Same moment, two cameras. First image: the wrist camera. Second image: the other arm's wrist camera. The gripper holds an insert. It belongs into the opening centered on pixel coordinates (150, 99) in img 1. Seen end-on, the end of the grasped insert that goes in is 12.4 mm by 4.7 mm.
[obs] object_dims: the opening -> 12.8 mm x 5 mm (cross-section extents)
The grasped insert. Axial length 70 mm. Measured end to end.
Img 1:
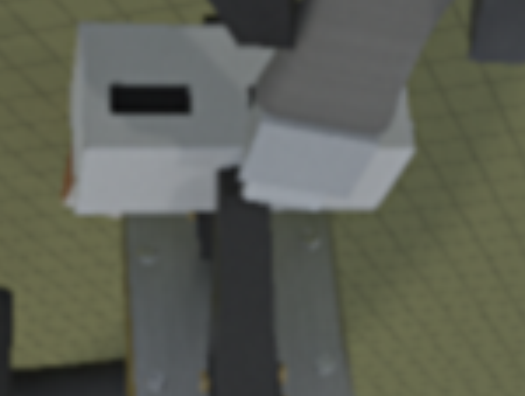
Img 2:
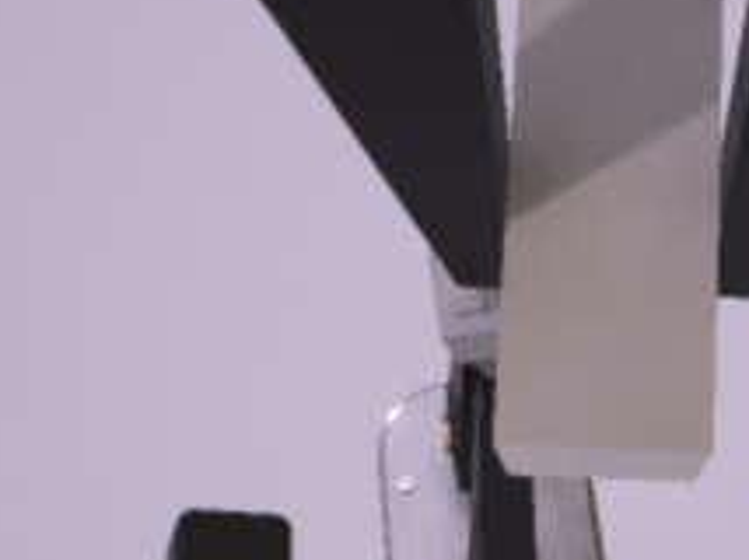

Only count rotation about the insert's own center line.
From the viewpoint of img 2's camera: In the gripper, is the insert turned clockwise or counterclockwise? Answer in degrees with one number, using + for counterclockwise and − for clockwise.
0

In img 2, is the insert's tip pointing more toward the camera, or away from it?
toward
